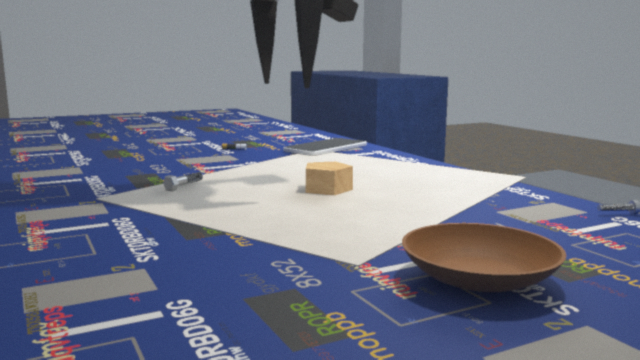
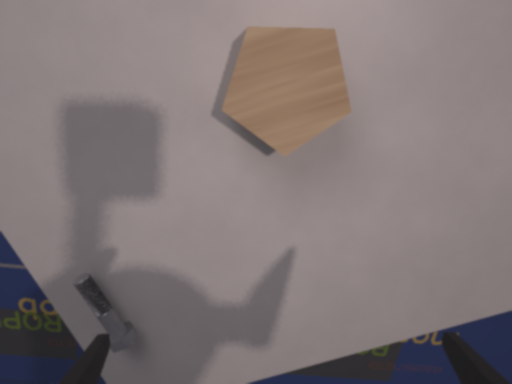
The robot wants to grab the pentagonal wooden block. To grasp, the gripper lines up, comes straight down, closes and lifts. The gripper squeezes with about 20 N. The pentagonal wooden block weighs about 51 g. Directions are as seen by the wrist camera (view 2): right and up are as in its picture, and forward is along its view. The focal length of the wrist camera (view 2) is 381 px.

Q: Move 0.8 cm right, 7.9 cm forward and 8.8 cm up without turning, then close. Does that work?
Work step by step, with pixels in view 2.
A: Open fingertips: [189, 95] and [381, 98]
Their height above the table: 2.8 cm
Way in: clear.
The fingers overlap it by 0.3 cm from their tips.
Width at the pads: 6.0 cm
Once gripped, the pads press on it about 20° from head-on.
Weight: about 51 g
Center of mass: [284, 85], 0.5 cm horizontally from the middle of where it's gripped
The pads can hold that.
Answer: Yes
